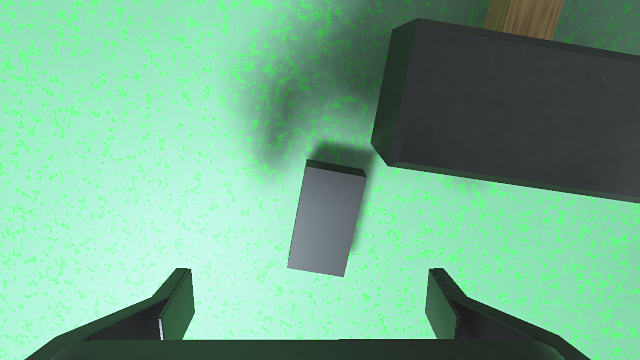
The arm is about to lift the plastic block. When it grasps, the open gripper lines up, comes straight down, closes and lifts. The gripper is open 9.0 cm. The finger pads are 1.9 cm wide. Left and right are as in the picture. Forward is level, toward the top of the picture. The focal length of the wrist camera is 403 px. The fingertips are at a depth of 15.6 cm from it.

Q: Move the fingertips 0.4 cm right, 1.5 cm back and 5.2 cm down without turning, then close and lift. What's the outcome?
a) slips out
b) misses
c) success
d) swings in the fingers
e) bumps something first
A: c
